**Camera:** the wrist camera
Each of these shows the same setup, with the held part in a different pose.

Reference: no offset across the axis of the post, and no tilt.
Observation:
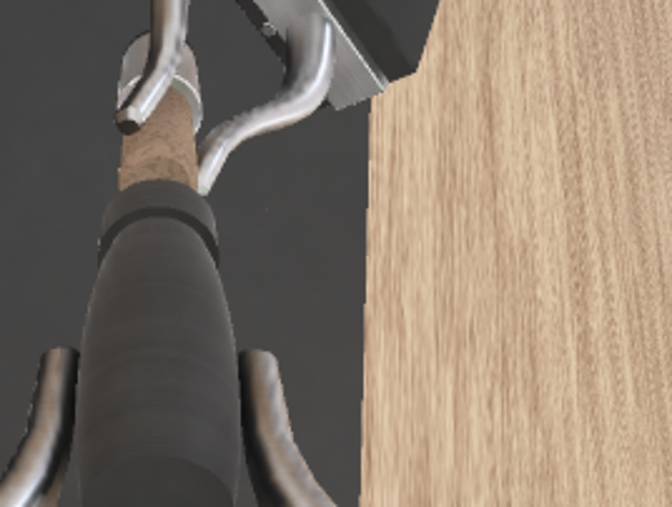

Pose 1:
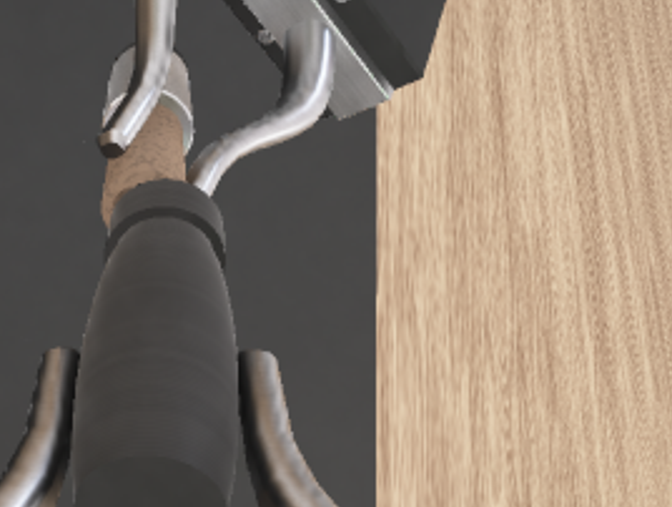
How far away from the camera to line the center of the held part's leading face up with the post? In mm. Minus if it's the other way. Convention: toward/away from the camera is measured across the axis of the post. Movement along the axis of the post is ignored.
-0.4
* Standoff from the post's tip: 5.5 mm

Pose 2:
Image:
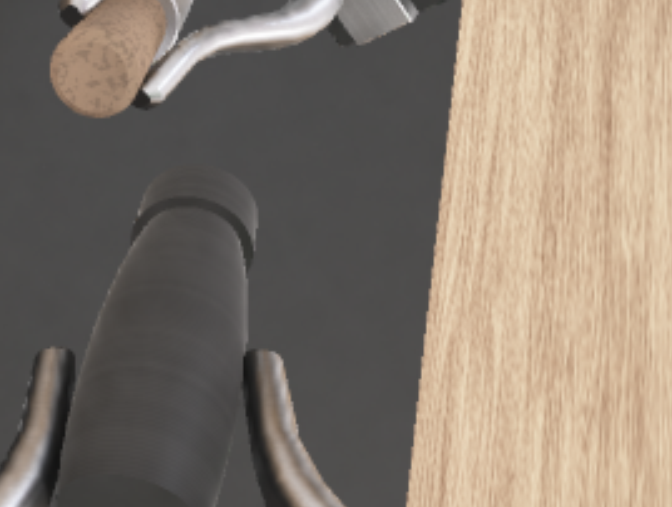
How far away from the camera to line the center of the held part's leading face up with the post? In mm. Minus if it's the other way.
-15.6
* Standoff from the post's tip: 7.7 mm

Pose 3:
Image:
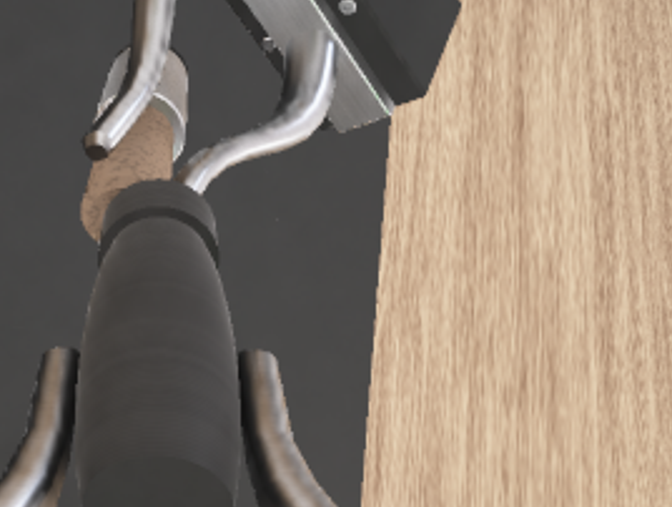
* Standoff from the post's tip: 3.0 mm

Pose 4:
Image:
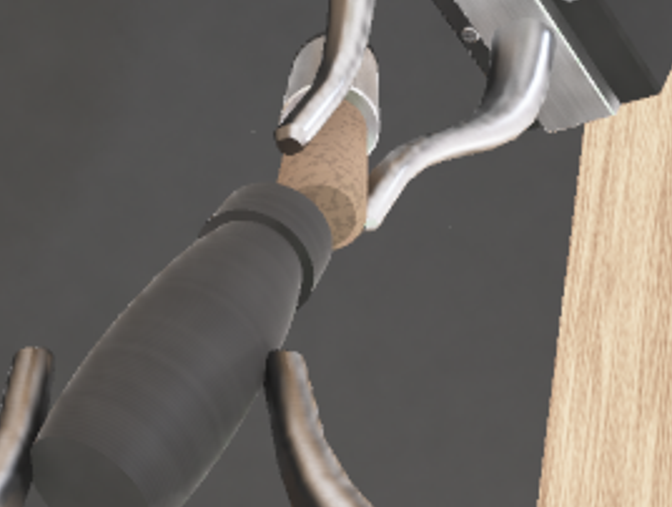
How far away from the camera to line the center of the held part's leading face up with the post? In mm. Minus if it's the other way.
-3.0
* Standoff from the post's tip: 4.4 mm

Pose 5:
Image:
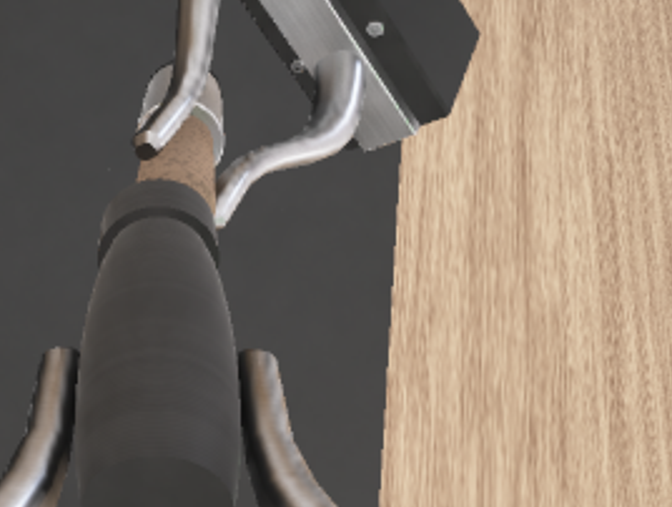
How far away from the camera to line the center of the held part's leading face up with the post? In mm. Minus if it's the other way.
1.3
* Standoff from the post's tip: 11.5 mm

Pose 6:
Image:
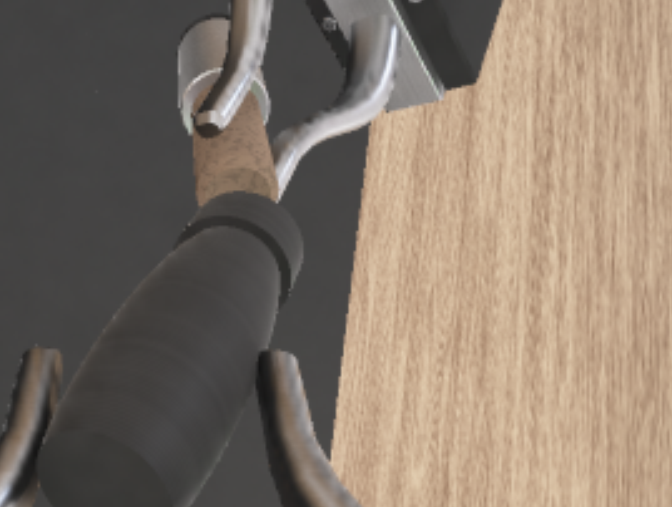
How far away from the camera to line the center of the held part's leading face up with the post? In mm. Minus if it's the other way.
0.0
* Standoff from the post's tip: 18.4 mm

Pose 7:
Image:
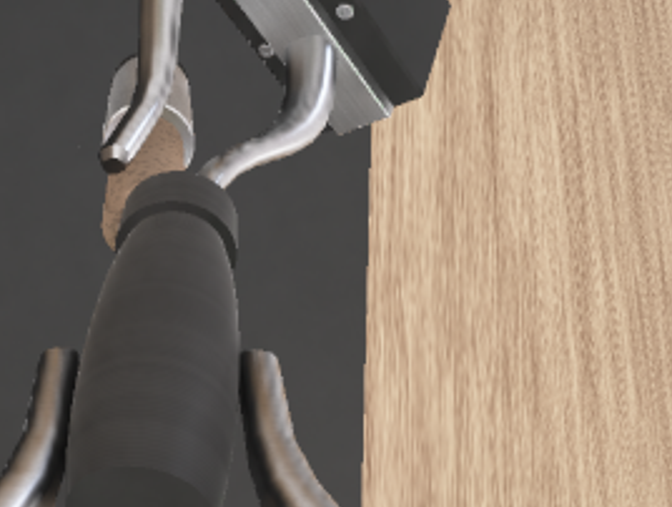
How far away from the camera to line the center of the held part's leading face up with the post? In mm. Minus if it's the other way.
4.5
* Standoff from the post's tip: 3.4 mm
